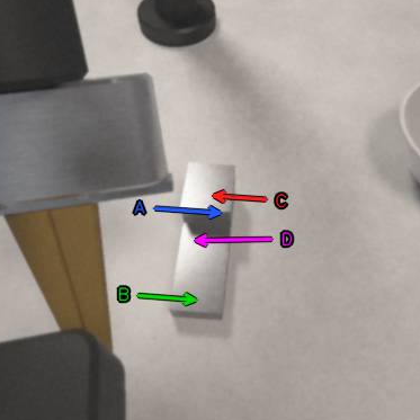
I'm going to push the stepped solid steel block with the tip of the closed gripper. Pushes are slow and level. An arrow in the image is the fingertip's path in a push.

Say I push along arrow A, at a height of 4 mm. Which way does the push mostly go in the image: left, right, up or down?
right

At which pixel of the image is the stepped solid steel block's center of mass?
[207, 227]

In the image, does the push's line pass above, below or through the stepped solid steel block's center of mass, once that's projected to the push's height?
Above it

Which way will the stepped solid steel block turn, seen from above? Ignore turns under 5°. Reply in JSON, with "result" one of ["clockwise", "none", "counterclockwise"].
{"result": "clockwise"}
